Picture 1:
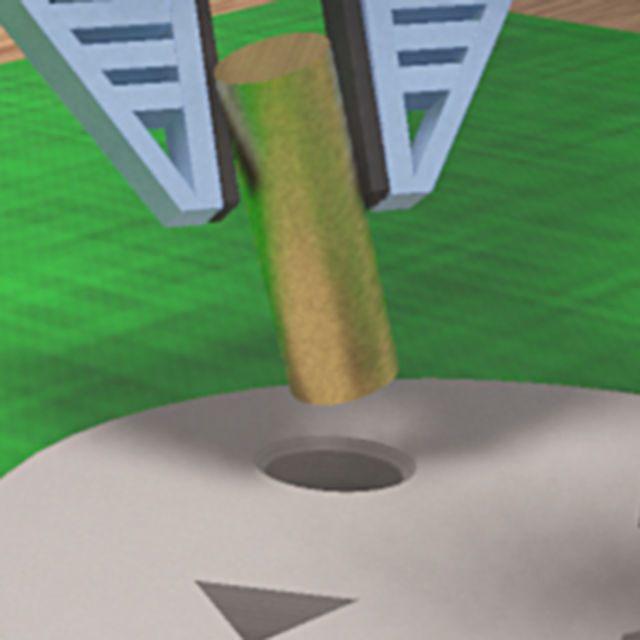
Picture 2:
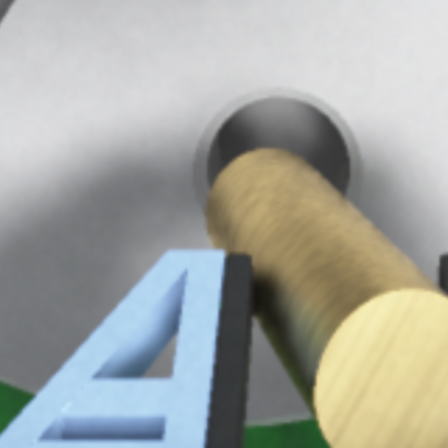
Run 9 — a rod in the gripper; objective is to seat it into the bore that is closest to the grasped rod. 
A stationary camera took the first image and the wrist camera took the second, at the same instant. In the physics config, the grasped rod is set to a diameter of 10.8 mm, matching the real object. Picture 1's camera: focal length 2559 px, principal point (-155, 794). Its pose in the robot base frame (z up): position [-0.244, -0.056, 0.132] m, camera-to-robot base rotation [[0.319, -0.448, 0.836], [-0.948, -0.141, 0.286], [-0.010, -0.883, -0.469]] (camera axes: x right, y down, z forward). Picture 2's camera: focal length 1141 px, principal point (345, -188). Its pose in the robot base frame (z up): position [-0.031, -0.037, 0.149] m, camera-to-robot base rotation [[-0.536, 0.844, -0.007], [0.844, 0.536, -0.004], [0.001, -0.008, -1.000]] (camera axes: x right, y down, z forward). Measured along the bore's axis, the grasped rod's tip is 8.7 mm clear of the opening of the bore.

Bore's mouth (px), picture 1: (334, 463)
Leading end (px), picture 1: (344, 377)
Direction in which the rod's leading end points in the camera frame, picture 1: [0.30, 0.79, 0.53]
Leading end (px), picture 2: (266, 210)
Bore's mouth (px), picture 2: (277, 172)
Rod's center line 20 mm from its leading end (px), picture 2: (335, 297)
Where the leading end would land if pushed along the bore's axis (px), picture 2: (272, 179)
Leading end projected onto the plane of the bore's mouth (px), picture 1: (337, 460)
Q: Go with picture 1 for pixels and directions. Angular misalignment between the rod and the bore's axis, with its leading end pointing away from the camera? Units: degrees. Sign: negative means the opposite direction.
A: 9
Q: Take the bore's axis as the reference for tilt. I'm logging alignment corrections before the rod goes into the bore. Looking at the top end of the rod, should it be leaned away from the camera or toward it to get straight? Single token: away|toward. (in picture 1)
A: away
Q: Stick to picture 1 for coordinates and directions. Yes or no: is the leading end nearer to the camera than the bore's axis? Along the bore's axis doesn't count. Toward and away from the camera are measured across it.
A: No
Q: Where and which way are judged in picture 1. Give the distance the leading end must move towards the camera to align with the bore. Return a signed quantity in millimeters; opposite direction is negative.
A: 0.8
